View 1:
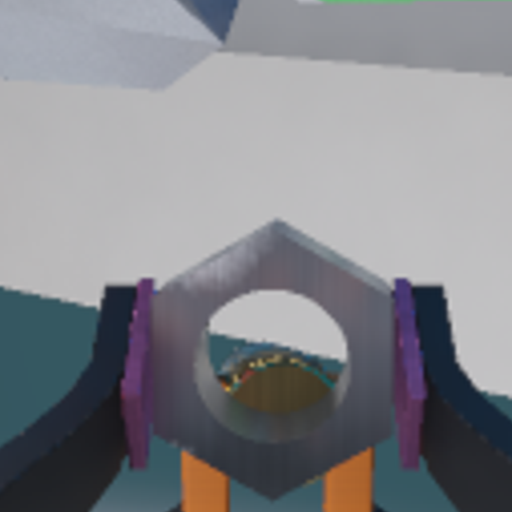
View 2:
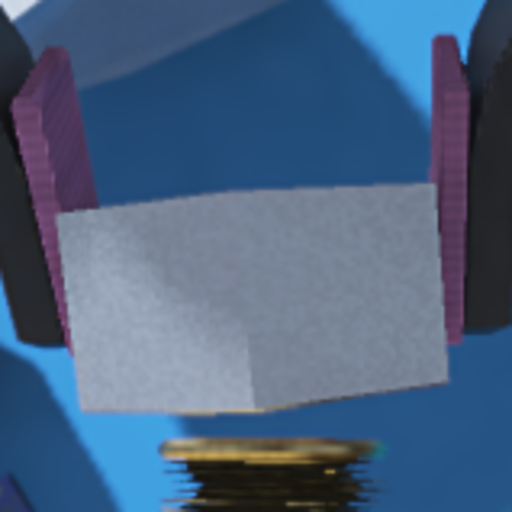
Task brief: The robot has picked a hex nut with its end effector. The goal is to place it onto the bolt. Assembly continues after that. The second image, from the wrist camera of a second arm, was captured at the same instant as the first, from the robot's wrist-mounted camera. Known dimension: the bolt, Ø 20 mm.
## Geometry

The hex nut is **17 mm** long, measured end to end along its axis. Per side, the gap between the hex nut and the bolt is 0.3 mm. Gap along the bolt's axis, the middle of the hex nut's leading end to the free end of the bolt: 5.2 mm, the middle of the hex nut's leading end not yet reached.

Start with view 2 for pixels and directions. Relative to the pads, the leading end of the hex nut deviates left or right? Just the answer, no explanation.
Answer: Right

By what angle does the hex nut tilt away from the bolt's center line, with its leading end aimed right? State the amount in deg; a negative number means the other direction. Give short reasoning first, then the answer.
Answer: Leading end at (273, 388)
10 mm back along its center line: (262, 281)
If it were straight, that would be at (273, 282)
The difference has a component of 10.0 px left
At about 10.67 px/mm, that's 10.0 / 10.67 = 0.9 mm
Its back end leans asin(0.9 / 10) = 5° that way, so its leading end points right
=> 5

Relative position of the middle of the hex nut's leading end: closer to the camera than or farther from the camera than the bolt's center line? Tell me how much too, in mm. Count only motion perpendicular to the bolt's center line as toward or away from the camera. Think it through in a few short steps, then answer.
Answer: Leading end at (273, 388), bolt at (273, 440)
Gap along the axis ≈ 5.2 mm
Pushed straight on, it lands at (273, 442)
Its miss has a component of 2.2 px farther from the camera
Scale that way ≈ 0.18 px/mm
Offset = 2.2 / 0.18 = 12.2 mm
=> Farther, 12.2 mm

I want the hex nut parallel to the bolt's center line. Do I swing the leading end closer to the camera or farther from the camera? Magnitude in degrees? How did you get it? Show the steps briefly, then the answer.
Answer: Leading end at (273, 388)
10 mm back along its center line: (262, 281)
If it were straight, that would be at (273, 282)
The difference has a component of 2.8 px closer to the camera
At about 1.69 px/mm, that's 2.8 / 1.69 = 1.7 mm
Its back end leans asin(1.7 / 10) = 10° that way, so its leading end points farther from the camera
=> Closer, 10°
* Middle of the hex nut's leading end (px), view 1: (277, 344)
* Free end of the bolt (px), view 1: (283, 425)
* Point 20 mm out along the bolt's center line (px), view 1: (289, 436)
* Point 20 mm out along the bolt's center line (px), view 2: (273, 201)
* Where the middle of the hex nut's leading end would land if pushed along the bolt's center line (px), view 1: (276, 343)
